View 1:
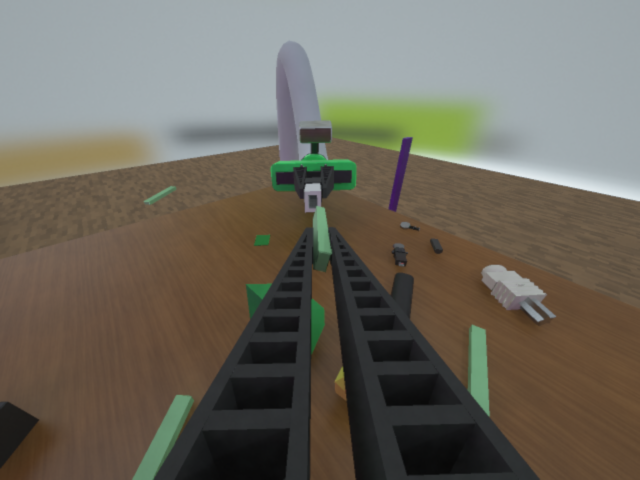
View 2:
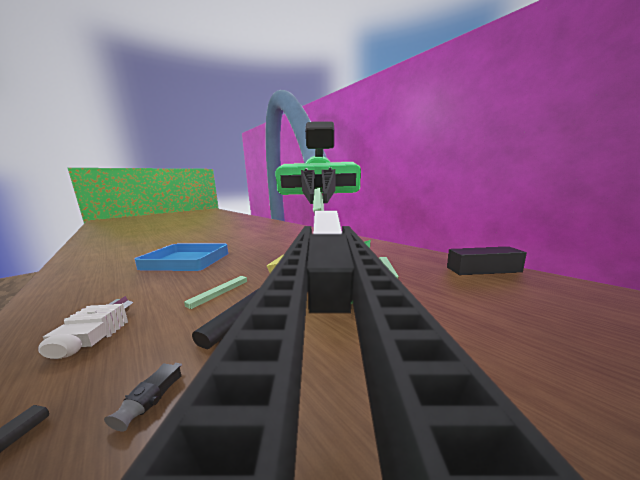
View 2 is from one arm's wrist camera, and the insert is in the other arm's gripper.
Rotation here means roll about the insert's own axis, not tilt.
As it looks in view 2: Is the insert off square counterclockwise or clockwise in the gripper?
counterclockwise
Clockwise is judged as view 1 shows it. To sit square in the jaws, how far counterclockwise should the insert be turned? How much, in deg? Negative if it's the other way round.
15
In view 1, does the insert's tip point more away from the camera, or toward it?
away
